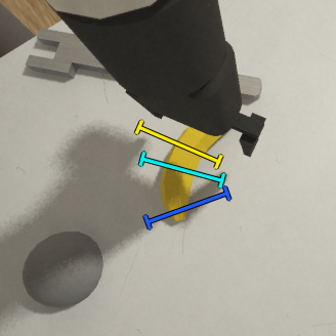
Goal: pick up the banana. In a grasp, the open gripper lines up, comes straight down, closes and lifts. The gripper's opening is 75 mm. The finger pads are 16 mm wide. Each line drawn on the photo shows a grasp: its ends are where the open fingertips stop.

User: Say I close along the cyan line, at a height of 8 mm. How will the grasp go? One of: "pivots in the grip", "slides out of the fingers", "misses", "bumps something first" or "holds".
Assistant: holds
